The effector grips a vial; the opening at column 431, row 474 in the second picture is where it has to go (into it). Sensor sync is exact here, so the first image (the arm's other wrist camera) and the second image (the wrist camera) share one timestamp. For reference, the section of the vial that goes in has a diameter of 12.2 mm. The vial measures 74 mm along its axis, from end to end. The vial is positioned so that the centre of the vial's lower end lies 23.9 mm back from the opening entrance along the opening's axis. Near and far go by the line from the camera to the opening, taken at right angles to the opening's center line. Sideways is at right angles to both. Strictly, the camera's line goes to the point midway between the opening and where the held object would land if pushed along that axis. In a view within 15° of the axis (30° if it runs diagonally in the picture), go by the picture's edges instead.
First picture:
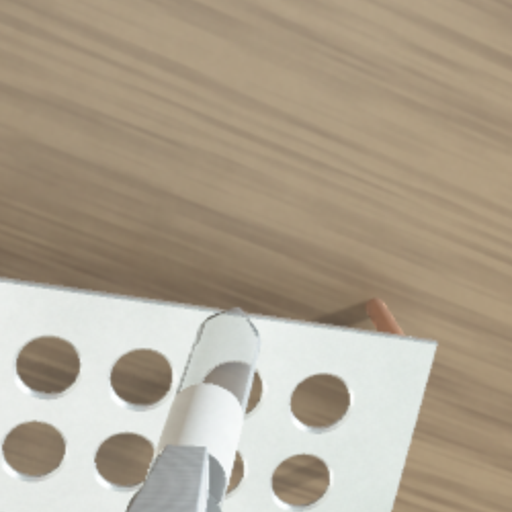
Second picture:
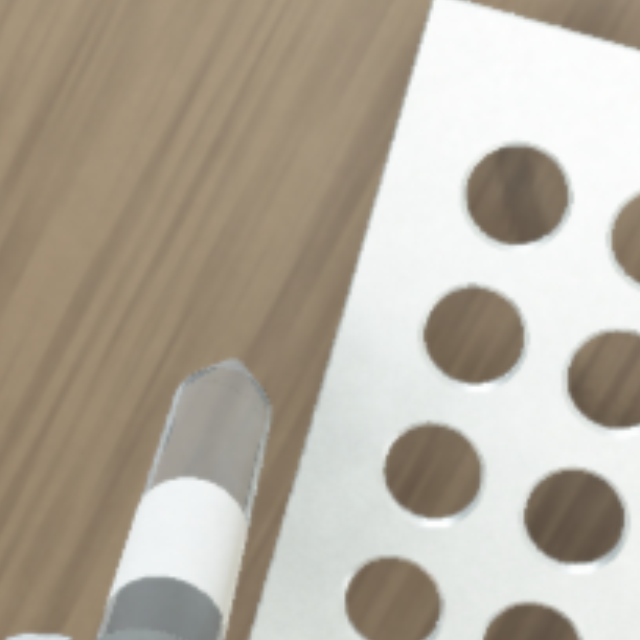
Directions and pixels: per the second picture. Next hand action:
Tilt the vial's back end 11.1° left and 11.1° closer to the camera, pivoting on its tip. Shift the vial 29.7 mm right and 5.2 mm farther from the camera. Then push it straight in.
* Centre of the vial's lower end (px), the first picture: (236, 314)
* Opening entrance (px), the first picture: (141, 379)
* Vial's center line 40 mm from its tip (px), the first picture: (203, 426)
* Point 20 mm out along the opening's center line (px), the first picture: (146, 422)
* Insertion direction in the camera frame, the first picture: [-0.14, -0.33, 0.93]
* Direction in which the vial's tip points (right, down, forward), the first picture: [0.12, -0.41, 0.91]
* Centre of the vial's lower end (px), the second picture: (233, 369)
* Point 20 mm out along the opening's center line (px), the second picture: (416, 517)
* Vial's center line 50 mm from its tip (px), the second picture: (172, 597)
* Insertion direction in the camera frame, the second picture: [0.20, -0.15, 0.97]
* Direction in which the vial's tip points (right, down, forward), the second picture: [0.12, -0.41, 0.91]
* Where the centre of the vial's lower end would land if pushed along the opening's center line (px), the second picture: (268, 332)
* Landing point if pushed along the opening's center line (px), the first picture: (222, 271)
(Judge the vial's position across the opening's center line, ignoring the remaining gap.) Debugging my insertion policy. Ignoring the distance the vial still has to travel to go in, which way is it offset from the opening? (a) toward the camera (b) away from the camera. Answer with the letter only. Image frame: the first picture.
a
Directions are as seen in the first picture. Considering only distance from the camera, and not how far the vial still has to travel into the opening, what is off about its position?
It is too close to the camera
